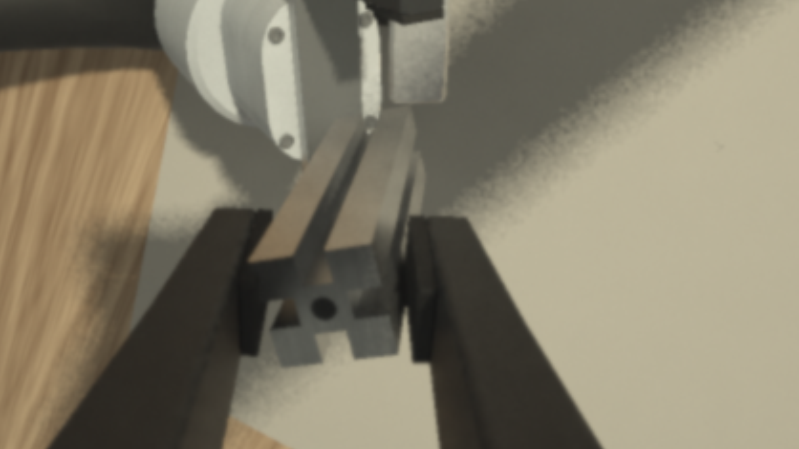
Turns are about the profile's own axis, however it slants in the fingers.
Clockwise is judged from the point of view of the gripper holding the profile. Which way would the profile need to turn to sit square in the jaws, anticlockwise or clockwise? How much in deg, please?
Clockwise, 16°
